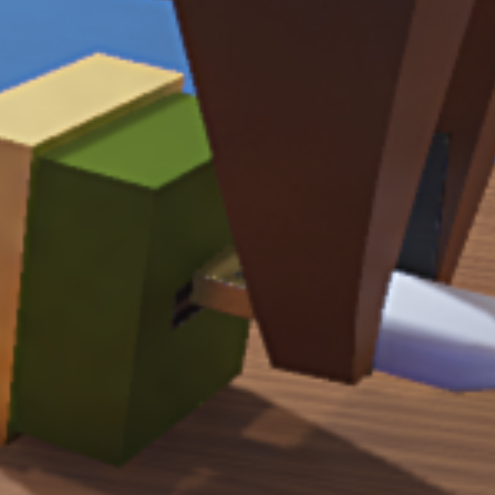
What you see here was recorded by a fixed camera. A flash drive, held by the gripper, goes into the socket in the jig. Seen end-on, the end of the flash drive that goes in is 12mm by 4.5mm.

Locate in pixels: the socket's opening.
[195, 295]
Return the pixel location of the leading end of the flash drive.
[208, 273]
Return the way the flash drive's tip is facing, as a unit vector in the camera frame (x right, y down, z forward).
[-0.86, -0.32, 0.40]
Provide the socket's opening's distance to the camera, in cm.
24.8 cm
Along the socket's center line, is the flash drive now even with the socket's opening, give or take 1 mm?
yes
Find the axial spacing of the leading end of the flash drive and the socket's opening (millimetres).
0
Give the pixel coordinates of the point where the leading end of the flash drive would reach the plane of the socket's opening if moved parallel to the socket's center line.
[205, 272]
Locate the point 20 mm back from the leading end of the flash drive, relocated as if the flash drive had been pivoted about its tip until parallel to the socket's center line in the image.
[342, 312]
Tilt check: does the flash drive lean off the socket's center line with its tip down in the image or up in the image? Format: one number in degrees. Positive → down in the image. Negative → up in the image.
1
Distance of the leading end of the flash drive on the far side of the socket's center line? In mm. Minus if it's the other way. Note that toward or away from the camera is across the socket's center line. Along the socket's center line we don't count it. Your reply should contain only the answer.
1
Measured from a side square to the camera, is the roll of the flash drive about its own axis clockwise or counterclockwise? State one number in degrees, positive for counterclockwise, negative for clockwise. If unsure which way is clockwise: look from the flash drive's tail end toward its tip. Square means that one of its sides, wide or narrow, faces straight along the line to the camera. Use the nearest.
25
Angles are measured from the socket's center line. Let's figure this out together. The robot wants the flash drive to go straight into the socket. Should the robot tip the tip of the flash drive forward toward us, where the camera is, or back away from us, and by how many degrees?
Back away from us, 3 degrees.
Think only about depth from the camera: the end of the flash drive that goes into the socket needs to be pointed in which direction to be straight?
Away from the camera
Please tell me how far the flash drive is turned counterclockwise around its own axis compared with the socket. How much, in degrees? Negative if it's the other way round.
2
